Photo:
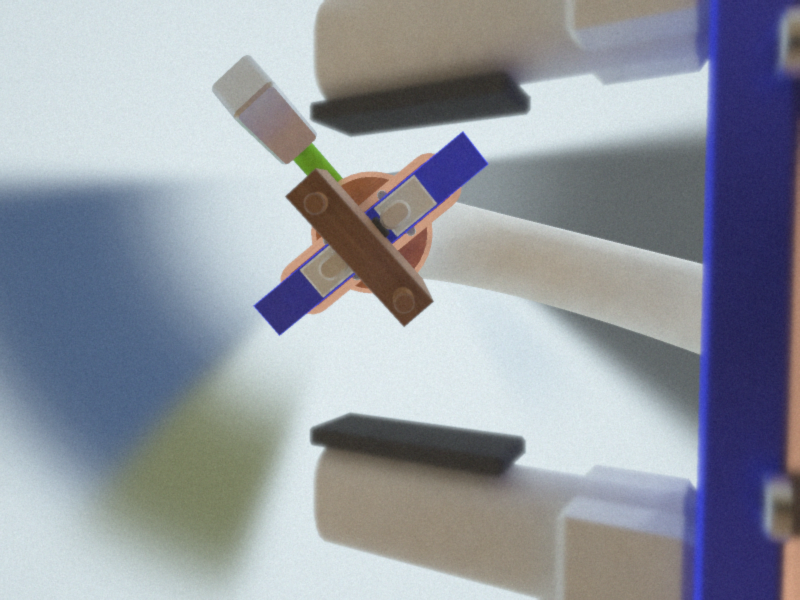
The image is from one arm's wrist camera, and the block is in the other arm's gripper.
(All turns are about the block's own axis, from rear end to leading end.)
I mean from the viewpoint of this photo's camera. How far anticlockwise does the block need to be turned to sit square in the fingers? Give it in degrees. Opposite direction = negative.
-2
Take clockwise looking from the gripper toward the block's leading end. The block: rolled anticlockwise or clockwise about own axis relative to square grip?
clockwise
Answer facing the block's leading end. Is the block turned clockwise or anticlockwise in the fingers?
anticlockwise
